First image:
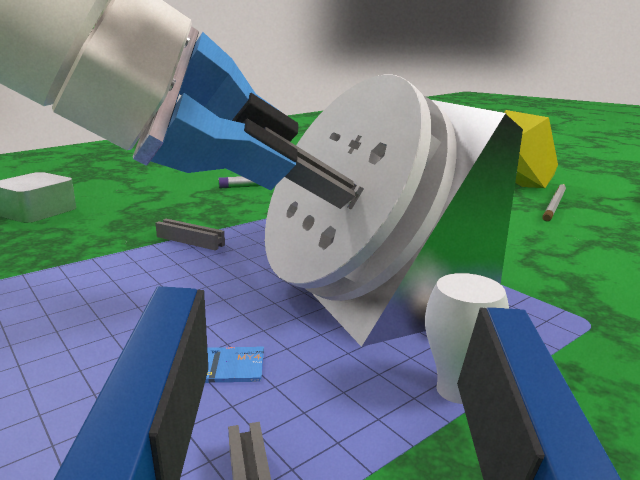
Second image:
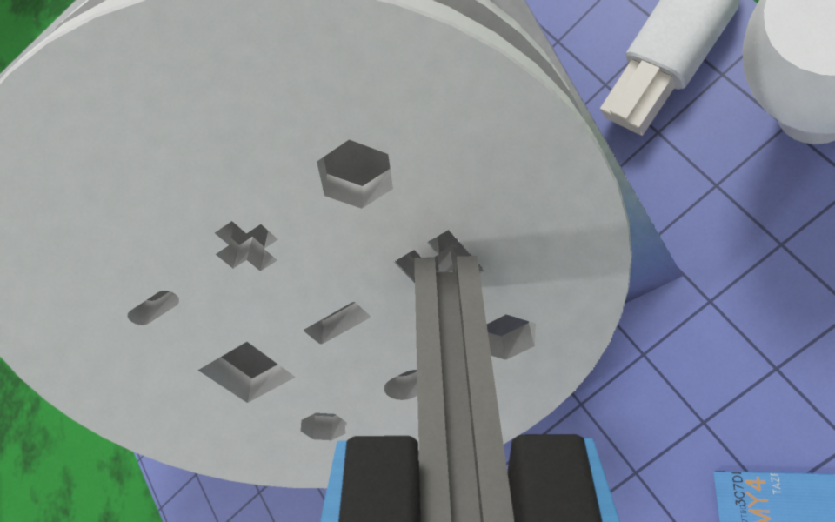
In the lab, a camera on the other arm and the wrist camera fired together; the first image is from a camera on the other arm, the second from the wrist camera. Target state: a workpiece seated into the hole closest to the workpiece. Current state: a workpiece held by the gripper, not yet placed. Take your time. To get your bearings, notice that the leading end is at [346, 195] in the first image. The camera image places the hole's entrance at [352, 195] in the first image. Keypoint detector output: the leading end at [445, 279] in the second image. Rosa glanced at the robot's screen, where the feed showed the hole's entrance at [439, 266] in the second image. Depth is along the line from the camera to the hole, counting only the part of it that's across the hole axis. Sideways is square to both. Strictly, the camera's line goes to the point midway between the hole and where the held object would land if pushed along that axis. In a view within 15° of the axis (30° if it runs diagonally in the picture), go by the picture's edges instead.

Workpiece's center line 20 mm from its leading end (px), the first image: [316, 176]
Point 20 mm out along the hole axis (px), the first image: [322, 177]
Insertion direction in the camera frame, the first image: [0.76, 0.40, 0.51]
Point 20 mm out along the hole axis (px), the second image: [449, 347]
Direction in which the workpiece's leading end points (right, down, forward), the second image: [-0.02, -0.66, 0.75]
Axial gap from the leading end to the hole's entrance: 3 mm
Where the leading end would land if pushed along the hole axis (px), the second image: [444, 268]
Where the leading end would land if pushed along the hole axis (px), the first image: [351, 197]
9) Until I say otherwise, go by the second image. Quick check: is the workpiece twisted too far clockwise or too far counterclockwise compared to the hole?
clockwise
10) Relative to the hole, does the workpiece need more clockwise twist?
No.
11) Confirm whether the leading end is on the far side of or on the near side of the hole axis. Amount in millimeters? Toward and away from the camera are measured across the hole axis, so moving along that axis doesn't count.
1 mm to the far side
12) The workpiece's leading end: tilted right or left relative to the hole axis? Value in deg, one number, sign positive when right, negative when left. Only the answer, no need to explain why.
+2
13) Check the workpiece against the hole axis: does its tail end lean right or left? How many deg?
2° left
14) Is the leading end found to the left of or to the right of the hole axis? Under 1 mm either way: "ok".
ok
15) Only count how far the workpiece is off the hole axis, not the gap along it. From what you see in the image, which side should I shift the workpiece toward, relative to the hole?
The left
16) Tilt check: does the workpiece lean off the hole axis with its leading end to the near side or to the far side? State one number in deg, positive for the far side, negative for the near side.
-1
